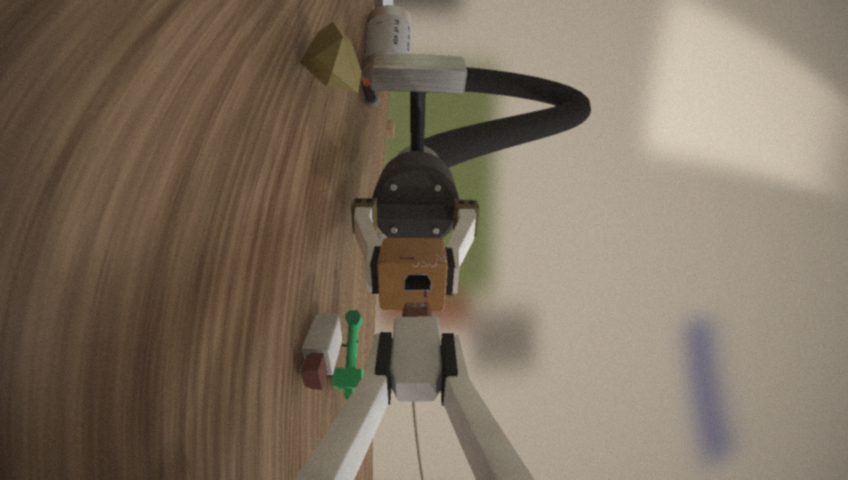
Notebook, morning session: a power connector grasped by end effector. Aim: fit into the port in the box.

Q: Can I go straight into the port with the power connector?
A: Yes. It's lined up and straight, so push it straight in.
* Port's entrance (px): (417, 282)
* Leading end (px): (417, 309)
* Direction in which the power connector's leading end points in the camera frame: [-0.01, -0.47, 0.88]
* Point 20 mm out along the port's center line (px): (417, 306)
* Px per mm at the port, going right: 2.0
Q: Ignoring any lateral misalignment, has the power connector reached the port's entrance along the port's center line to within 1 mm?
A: No
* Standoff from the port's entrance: 22.9 mm
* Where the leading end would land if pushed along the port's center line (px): (417, 282)
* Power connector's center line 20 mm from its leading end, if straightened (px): (416, 339)
